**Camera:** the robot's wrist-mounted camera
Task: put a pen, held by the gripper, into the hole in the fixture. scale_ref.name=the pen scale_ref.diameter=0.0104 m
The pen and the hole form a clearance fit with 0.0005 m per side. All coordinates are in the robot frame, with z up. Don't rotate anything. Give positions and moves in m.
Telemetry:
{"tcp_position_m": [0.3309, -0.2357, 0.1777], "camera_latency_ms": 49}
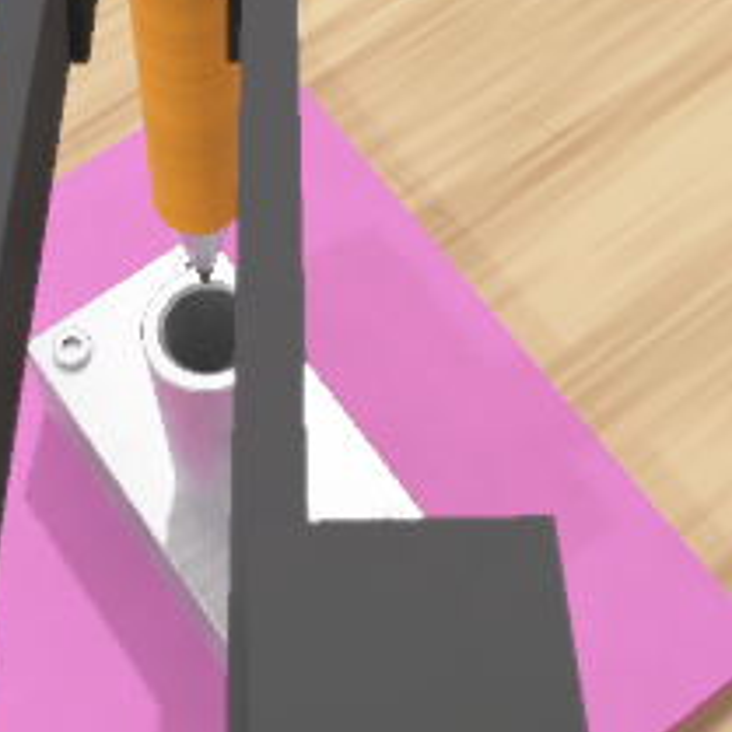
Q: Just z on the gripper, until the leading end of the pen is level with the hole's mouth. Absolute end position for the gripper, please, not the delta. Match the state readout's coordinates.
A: [0.3309, -0.2357, 0.1650]
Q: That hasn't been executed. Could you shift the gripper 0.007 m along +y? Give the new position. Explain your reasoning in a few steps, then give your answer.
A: Now at [0.3309, -0.2357, 0.1777]
Move by [0.0000, 0.0070, 0.0000]
x: 0.3309 + 0.0000 = 0.3309
y: -0.2357 + 0.0070 = -0.2287
z: 0.1777 + 0.0000 = 0.1777
Answer: [0.3309, -0.2287, 0.1777]
